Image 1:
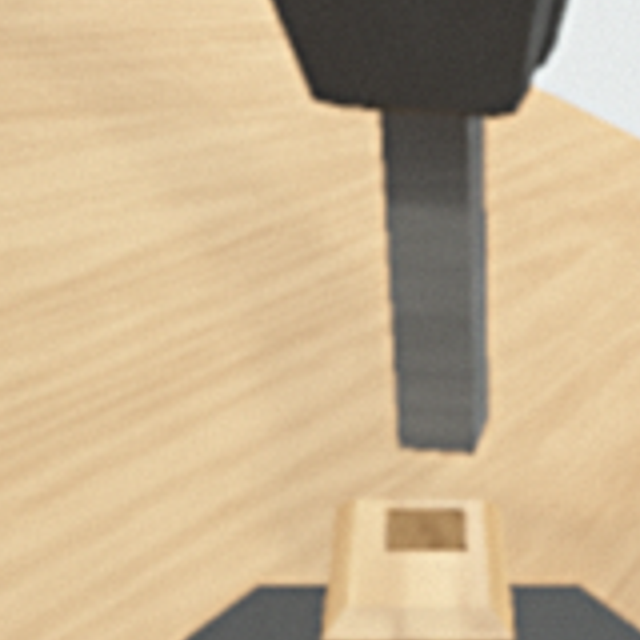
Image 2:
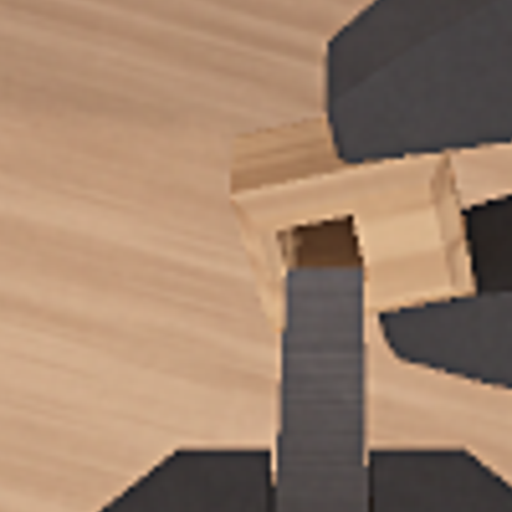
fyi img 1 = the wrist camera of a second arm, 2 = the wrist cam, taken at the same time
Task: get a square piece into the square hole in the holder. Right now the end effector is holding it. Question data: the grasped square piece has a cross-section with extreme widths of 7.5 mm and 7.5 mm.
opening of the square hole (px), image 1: (425, 530)
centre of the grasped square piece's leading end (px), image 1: (444, 435)
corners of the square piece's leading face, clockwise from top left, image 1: (415, 415), (489, 420), (475, 457), (397, 451)
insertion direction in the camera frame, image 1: [0.00, 0.85, 0.53]
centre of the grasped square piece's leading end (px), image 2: (324, 298)
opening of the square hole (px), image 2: (322, 256)
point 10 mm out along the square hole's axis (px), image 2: (322, 306)
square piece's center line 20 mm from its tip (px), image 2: (322, 426)
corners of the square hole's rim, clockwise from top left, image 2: (275, 230), (351, 214), (368, 280), (293, 295)
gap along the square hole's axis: 11 mm
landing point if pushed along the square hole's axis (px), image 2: (324, 240)
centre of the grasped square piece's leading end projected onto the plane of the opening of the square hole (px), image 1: (443, 533)
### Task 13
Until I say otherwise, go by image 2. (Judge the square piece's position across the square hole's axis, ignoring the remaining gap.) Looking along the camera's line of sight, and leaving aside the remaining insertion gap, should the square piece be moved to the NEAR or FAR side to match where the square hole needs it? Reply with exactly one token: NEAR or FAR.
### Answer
FAR
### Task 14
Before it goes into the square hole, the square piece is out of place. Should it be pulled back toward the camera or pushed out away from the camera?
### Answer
Pushed out
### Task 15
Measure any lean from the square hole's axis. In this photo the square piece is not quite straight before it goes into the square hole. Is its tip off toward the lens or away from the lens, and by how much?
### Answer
Toward the lens, 3°
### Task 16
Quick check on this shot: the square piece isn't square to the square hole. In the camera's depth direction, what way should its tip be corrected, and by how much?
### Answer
Away from the camera, 3°
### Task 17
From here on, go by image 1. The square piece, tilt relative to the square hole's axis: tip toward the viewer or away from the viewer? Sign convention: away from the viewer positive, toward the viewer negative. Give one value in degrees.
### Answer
-1
